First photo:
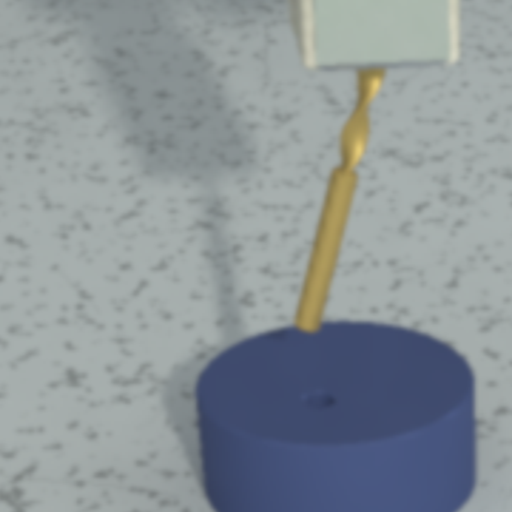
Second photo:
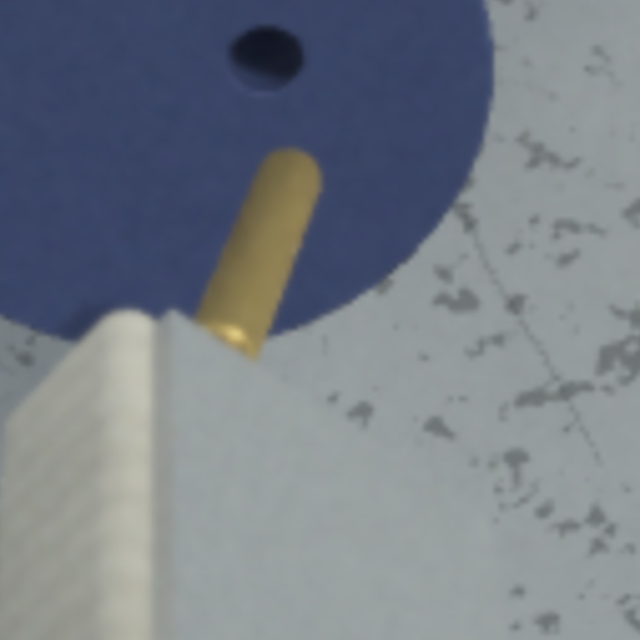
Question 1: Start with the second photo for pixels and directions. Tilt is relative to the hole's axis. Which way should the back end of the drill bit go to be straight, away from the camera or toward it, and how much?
Away from the camera, 12 degrees.
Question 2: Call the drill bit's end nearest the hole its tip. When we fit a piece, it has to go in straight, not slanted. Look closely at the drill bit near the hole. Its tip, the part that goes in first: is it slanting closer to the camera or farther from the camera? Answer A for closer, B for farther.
B
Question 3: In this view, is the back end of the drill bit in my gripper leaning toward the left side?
Yes
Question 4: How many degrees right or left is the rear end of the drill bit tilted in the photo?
11° left.
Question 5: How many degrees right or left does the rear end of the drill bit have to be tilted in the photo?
11° right.
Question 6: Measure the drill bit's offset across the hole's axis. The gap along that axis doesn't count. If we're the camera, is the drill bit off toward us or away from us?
away from us
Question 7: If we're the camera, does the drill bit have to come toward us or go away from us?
toward us
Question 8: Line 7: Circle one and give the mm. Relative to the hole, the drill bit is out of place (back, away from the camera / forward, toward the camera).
Back, away from the camera, 1 mm
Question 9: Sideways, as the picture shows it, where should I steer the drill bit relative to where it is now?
Further left
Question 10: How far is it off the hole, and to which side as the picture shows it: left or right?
1 mm to the right
